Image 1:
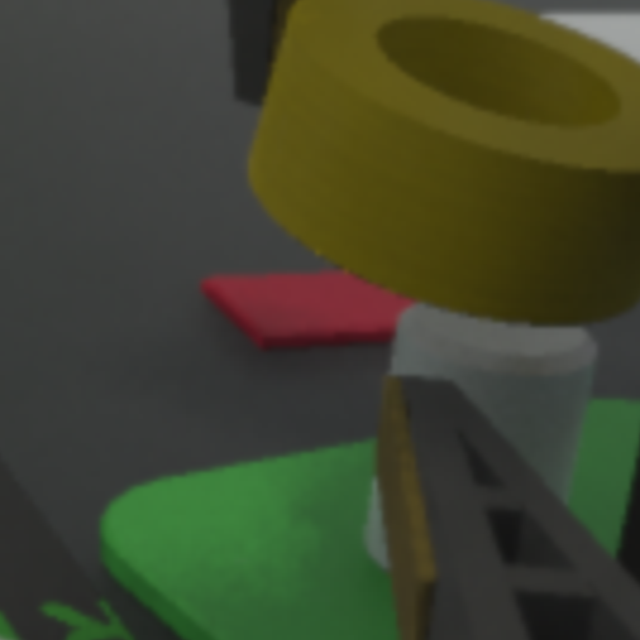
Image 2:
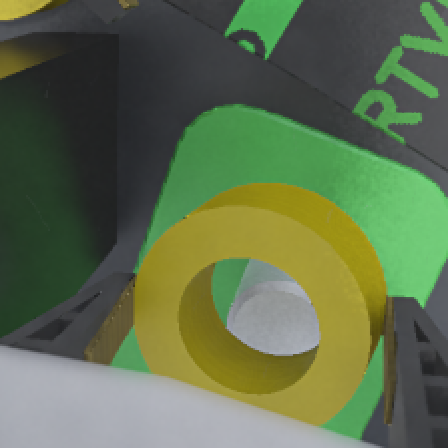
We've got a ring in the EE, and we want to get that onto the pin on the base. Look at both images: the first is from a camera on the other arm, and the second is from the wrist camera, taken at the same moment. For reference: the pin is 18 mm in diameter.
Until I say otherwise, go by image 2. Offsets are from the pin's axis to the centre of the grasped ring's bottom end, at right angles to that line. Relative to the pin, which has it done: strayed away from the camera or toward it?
toward
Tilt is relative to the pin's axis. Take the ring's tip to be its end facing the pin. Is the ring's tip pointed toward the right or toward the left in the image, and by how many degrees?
Toward the right, 10°
